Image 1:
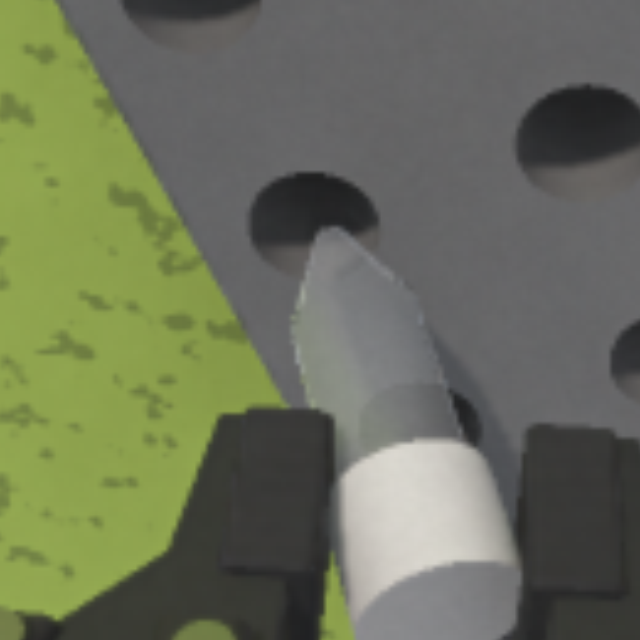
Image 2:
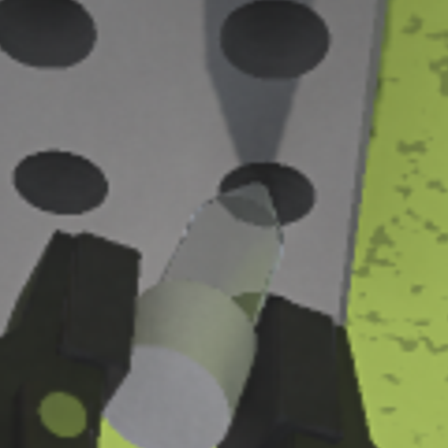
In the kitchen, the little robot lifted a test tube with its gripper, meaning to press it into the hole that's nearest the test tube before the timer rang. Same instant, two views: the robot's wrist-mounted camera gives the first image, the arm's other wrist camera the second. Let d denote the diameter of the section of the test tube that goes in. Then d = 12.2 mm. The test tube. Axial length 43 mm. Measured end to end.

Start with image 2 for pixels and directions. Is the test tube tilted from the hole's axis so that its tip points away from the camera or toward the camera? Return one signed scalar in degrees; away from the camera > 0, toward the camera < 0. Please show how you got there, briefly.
If it were straight, the test tube would be seen about 49° from end-on
It's seen about 34° from end-on
Its tail end leans 49 - 34 = 15° toward the camera, so its tip points away from the camera
Final answer: 15

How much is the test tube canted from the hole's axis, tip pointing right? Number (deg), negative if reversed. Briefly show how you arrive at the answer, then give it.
Tip at [257, 192]
30 mm back along its center line: [195, 328]
If it were straight, that would be at [247, 386]
The difference has a component of 54.4 px left
At about 8.79 px/mm, that's 54.4 / 8.79 = 6.2 mm
Its tail end leans asin(6.2 / 30) = 12° that way, so its tip points right
Final answer: 12

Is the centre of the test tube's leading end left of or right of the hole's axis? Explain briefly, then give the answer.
Tip at [257, 192], hole at [266, 195]
Gap along the axis ≈ 0.7 mm
Pushed straight in, it lands at [257, 188]
Its miss has a component of 9.4 px left
Scale that way ≈ 7.48 px/mm
Offset = 9.4 / 7.48 = 1.3 mm
Final answer: left

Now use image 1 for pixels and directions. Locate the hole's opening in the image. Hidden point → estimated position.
[314, 227]

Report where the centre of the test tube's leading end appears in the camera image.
[330, 237]

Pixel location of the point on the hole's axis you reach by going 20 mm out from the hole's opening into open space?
[291, 359]

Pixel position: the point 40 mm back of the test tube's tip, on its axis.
[435, 586]

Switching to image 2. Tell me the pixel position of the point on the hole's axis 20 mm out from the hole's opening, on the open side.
[261, 317]

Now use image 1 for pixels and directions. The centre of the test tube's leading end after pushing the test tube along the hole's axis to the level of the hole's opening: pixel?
[330, 233]
